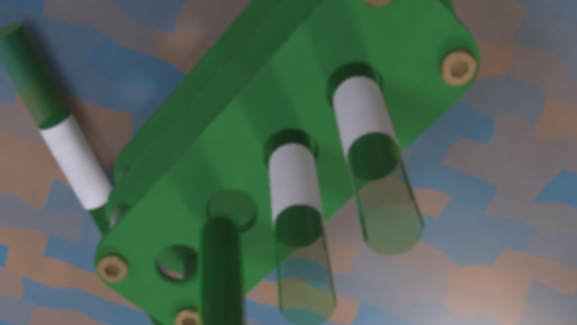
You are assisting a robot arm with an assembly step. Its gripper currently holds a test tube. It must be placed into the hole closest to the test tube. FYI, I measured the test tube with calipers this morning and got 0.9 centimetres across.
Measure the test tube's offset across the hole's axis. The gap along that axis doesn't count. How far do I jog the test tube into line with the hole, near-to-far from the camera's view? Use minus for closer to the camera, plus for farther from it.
-2 mm
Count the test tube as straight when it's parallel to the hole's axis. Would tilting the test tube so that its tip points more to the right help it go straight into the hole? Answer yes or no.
yes
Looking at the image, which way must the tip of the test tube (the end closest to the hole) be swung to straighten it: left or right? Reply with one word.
right
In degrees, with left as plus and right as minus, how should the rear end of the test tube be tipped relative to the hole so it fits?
+2°
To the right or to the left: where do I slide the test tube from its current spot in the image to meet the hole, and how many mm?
To the right, 3 mm
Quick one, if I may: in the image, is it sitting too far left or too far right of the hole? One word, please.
left
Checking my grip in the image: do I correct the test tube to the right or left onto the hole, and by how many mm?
Right, 3 mm
